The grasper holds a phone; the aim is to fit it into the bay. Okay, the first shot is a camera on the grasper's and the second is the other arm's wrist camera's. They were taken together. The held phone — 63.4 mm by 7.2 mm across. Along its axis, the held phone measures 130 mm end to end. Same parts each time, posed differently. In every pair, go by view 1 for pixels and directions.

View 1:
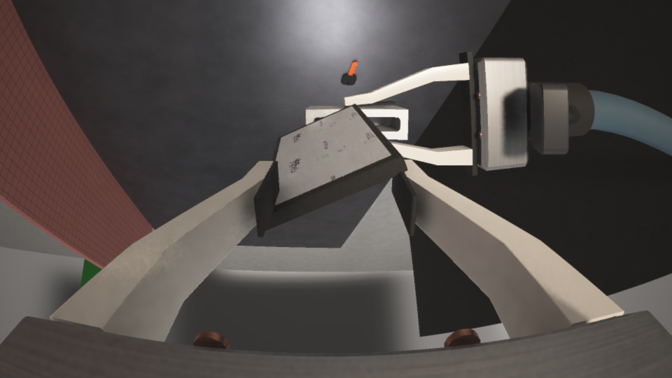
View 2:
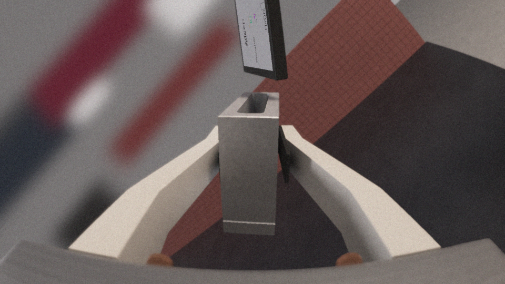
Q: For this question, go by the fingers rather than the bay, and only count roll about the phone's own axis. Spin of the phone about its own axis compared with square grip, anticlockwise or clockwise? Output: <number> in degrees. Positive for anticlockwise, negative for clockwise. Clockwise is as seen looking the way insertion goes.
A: 23

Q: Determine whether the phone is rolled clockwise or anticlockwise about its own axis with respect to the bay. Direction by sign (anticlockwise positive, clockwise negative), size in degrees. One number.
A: 23

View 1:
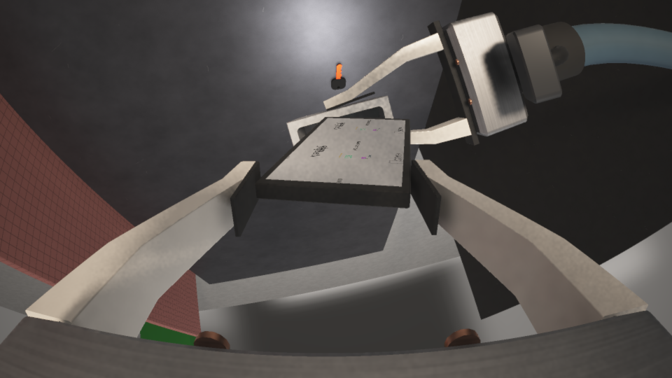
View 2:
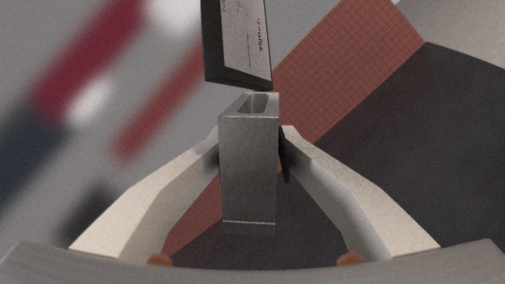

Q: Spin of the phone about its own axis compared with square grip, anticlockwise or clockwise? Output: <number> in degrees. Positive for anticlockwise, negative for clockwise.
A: 1

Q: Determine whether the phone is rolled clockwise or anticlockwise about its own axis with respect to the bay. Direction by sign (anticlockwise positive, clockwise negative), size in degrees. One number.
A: -15

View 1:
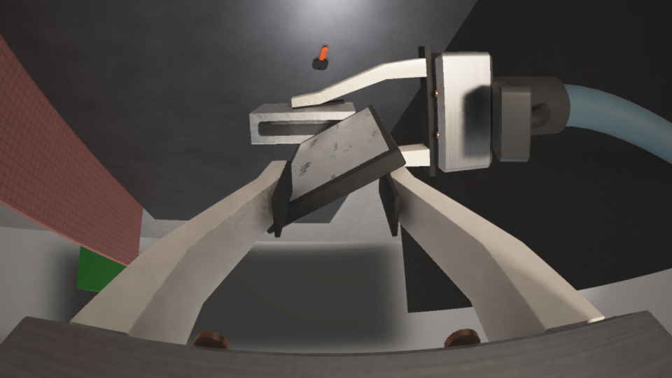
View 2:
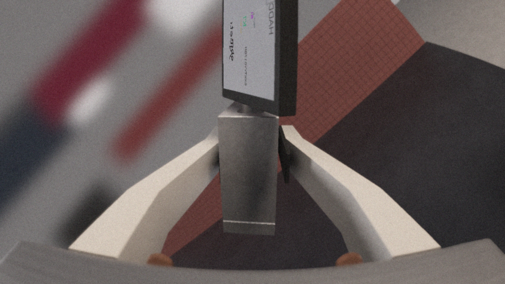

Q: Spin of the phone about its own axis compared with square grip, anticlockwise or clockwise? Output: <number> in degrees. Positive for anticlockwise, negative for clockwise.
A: 29

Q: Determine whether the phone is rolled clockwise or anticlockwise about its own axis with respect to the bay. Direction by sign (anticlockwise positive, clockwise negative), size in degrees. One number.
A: 29

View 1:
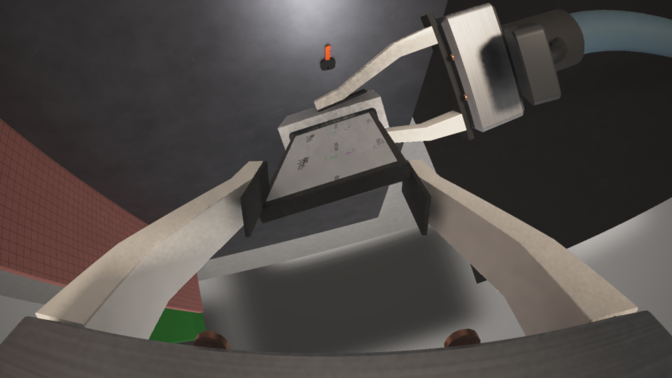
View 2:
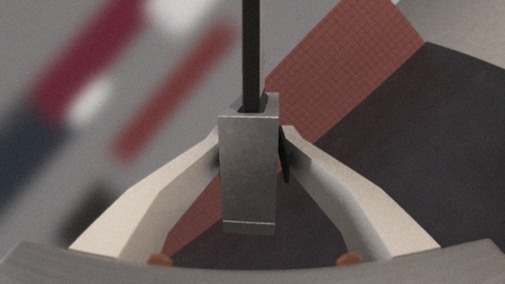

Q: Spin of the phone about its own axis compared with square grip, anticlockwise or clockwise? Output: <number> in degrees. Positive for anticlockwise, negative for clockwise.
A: 18

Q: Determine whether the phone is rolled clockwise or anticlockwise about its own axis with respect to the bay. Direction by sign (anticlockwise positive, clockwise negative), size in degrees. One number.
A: 1

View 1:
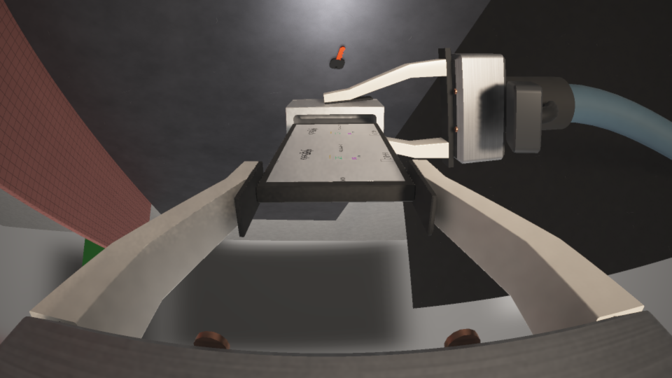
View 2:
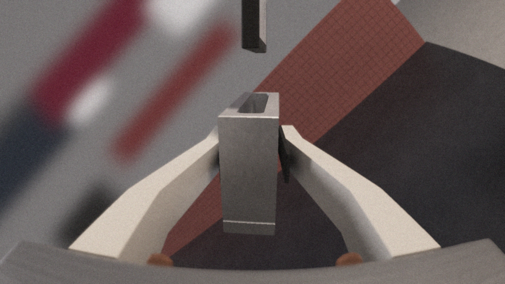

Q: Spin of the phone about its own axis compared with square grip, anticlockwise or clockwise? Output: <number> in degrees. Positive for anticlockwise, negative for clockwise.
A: 0

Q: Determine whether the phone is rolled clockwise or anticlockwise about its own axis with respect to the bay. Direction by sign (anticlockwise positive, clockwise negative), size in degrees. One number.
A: 0
